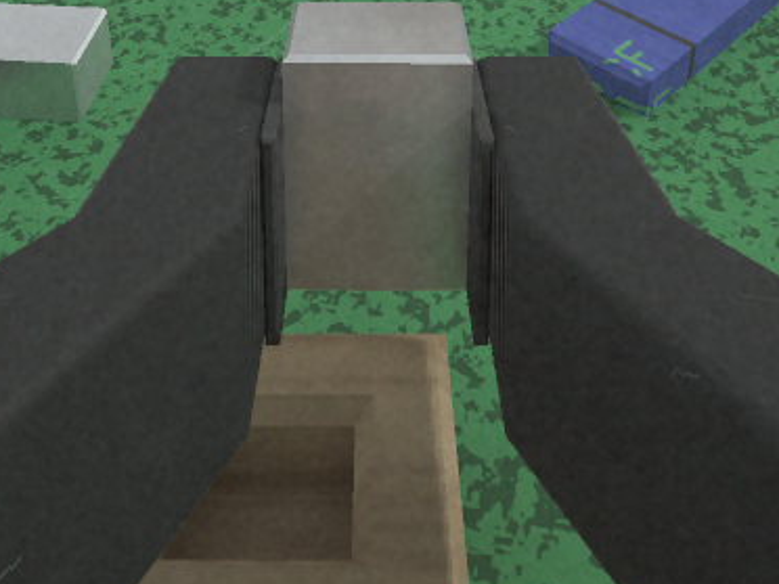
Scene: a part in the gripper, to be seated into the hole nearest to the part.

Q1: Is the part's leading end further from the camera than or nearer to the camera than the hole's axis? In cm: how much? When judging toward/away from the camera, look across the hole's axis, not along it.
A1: 0.98 cm further
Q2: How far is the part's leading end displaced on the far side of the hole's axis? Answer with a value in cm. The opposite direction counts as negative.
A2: 0.98
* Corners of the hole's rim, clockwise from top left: [171, 409], [354, 409], [351, 542], [137, 542]
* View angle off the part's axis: 52.9°
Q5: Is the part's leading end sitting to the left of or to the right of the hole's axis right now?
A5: Right
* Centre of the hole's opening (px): [254, 471]
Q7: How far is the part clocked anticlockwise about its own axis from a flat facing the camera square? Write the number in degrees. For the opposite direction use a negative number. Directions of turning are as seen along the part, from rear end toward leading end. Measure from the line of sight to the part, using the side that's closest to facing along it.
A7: 0.1
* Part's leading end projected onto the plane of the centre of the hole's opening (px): [376, 376]
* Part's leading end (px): [376, 251]
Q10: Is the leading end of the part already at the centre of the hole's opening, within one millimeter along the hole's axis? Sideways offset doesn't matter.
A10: No
